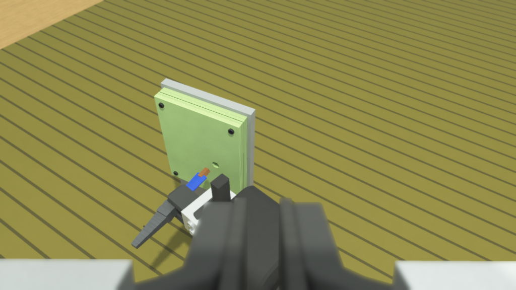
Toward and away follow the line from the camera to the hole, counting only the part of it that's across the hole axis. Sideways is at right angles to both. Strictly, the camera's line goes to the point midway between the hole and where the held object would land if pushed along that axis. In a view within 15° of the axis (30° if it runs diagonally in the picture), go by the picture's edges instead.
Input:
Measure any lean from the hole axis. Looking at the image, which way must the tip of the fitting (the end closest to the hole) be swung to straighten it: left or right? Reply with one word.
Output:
left
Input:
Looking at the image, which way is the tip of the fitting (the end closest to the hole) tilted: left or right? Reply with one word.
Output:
right
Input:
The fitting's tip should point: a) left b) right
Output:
a
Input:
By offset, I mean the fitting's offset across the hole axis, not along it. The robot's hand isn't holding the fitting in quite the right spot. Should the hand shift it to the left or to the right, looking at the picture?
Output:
It should shift it to the right.
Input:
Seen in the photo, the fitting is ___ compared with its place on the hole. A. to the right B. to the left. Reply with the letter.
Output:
B
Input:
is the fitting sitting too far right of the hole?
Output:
no
